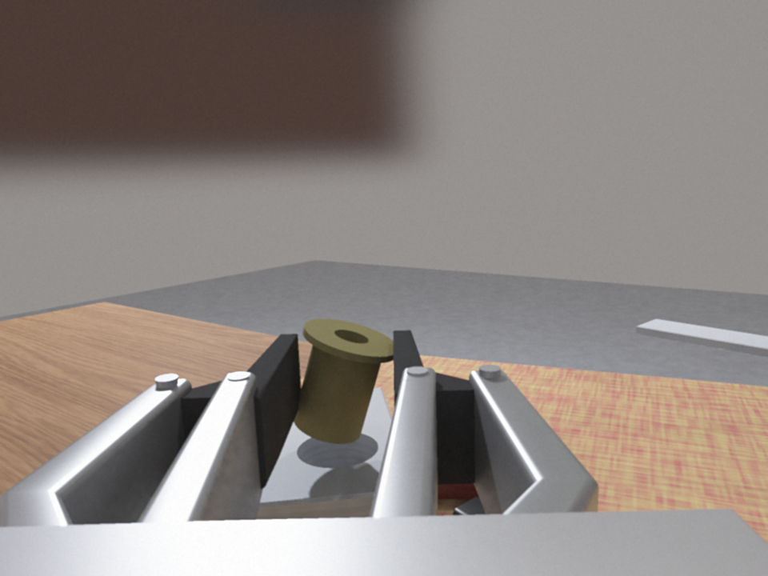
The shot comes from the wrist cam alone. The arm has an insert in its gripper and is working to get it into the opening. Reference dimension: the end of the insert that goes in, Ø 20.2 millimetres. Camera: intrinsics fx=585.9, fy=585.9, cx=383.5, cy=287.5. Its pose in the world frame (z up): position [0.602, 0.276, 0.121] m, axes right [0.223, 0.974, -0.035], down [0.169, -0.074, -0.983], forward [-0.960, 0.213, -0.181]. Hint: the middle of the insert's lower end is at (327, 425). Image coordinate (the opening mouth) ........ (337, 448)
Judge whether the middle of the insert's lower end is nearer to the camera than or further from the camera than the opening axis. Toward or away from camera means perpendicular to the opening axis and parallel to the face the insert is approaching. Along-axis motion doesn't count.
nearer
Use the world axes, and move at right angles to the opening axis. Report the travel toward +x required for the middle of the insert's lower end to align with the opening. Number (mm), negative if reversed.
-4.1
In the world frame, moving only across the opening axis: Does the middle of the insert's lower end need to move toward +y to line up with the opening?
yes
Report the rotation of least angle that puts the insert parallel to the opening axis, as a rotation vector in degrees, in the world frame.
[16, -6, 0]
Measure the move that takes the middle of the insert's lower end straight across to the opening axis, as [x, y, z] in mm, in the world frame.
[-4.1, 3.2, 0.0]
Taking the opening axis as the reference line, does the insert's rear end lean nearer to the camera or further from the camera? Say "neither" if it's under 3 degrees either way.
nearer
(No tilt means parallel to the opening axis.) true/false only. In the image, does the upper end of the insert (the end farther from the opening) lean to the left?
false
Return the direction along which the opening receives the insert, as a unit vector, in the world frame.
[0.00, 0.00, -1.00]
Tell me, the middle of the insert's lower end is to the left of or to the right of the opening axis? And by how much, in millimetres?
left, 2.7 mm
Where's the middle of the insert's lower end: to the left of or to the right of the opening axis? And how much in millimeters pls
left, 2.7 mm
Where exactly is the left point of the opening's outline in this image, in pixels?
(296, 451)
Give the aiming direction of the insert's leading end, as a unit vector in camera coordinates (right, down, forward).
[-0.26, 0.94, 0.21]
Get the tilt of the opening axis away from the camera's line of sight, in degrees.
64.5 degrees
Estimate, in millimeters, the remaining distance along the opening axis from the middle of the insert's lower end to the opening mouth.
9.5 mm
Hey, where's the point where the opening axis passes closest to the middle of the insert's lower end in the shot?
(336, 418)
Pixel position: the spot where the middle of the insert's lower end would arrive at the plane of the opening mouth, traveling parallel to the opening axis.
(329, 455)
